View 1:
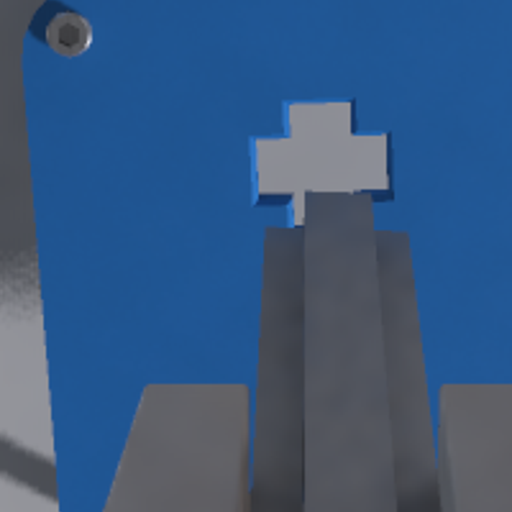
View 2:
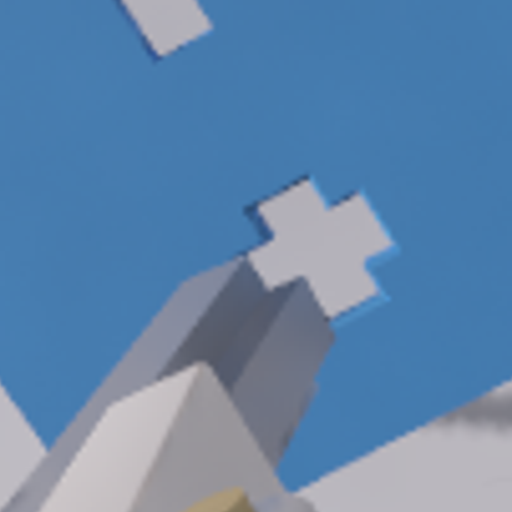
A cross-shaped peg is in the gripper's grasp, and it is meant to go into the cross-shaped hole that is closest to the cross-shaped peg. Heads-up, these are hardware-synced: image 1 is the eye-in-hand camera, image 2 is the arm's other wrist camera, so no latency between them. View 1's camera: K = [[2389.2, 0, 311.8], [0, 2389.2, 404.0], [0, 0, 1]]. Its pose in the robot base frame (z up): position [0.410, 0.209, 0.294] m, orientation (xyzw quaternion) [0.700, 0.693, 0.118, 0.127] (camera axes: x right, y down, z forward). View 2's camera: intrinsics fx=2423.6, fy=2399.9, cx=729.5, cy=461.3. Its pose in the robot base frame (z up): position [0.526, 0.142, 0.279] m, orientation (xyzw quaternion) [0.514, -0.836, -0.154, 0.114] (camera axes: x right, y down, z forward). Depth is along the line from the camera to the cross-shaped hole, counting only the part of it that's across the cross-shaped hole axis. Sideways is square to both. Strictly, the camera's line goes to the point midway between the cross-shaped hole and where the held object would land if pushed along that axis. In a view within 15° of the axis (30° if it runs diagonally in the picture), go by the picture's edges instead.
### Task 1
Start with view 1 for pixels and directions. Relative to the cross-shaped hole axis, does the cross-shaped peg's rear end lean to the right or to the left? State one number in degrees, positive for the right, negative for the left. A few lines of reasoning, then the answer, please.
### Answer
Tip at (335, 257)
50 mm back along its center line: (341, 463)
If it were straight, that would be at (333, 435)
The difference has a component of 8.2 px to the right
At about 12.5 px/mm, that's 8.2 / 12.5 = 0.7 mm
Its rear end leans asin(0.7 / 50) = 1° that way, so its tip points to the left
So: 1
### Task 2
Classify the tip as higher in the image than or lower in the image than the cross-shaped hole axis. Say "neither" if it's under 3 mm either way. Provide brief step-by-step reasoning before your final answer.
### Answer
Tip at (335, 257), cross-shaped hole at (321, 168)
Gap along the axis ≈ 27.8 mm
Pushed straight in, it lands at (335, 185)
Its miss has a component of 17.2 px toward the bottom of the picture
Scale that way ≈ 8.82 px/mm
Offset = 17.2 / 8.82 = 2.0 mm
So: neither
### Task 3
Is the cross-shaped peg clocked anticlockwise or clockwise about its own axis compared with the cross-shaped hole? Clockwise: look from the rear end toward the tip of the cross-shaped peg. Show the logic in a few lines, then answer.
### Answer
Across its tip, its midline runs from (272, 255) to (397, 259)
Matched to the cross-shaped hole, that would run from (272, 260) to (397, 255)
So it's rolled about 4° clockwise
So: clockwise
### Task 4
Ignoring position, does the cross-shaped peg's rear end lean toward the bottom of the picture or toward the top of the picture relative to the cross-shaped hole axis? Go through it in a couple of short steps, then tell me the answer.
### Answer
Tip at (335, 257)
50 mm back along its center line: (341, 463)
If it were straight, that would be at (333, 435)
The difference has a component of 27.9 px toward the bottom of the picture
At about 11.67 px/mm, that's 27.9 / 11.67 = 2.4 mm
Its rear end leans asin(2.4 / 50) = 3° that way, so its tip points toward the top of the picture
So: down
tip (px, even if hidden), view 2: (253, 332)
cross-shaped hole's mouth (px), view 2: (316, 255)
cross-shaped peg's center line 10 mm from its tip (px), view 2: (232, 365)
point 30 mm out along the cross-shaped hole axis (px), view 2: (275, 351)
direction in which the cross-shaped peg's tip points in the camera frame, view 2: [0.00, -0.34, 0.94]
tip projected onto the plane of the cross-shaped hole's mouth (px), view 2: (294, 245)
